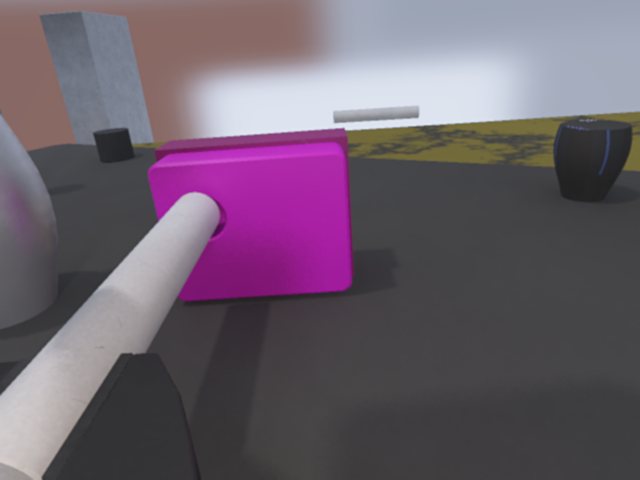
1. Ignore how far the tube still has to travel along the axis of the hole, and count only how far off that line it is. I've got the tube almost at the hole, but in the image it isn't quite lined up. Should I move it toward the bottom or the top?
bottom
